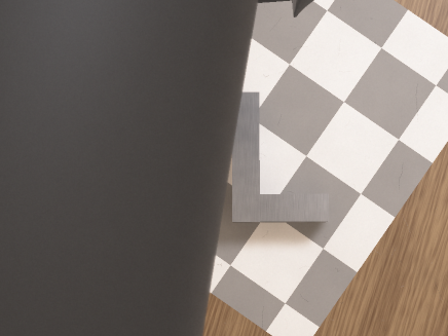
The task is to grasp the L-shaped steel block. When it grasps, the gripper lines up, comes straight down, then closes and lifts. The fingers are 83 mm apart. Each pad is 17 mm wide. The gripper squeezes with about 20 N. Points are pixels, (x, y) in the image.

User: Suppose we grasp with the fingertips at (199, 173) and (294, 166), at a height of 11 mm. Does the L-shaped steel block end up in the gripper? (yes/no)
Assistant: yes
